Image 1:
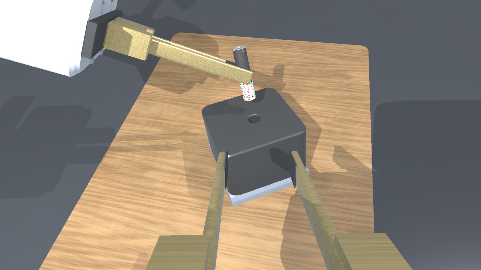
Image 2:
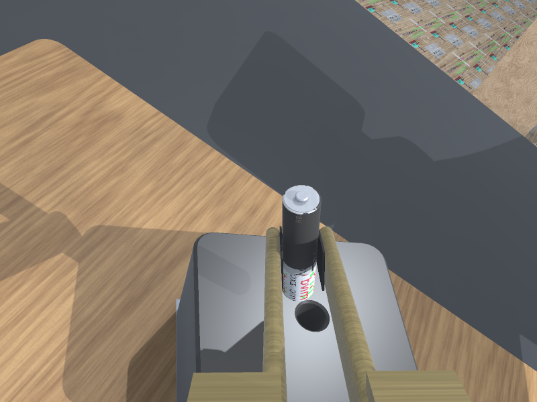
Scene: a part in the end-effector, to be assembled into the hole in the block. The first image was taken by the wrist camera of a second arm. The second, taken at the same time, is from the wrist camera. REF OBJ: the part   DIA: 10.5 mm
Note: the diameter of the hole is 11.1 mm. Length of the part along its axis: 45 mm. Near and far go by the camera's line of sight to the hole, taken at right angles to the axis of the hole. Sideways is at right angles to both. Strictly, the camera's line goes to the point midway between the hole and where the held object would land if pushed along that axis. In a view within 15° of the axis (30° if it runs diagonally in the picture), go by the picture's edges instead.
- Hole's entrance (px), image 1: (253, 118)
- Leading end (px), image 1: (249, 99)
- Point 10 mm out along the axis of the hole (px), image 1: (252, 109)
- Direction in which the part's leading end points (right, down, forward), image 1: [0.21, 0.87, 0.44]
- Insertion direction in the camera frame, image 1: [0.13, 0.75, 0.65]
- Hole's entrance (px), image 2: (312, 315)
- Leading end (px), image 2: (297, 288)
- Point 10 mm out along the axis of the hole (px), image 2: (321, 300)
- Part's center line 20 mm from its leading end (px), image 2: (299, 251)
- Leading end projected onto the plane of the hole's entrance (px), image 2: (285, 311)
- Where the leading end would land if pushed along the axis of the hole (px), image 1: (251, 112)

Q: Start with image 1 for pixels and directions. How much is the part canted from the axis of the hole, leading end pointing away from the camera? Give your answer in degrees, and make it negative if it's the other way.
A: -14

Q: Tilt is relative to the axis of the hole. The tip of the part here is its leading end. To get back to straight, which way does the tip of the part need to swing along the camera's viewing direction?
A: Away from the camera

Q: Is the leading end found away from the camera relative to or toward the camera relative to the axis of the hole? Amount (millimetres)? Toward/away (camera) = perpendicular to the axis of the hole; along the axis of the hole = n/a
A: 9.3 mm away

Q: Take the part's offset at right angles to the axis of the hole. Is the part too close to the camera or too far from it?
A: Too far

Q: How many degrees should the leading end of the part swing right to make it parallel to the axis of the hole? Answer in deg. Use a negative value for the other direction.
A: -4

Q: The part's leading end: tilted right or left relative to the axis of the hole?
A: Right
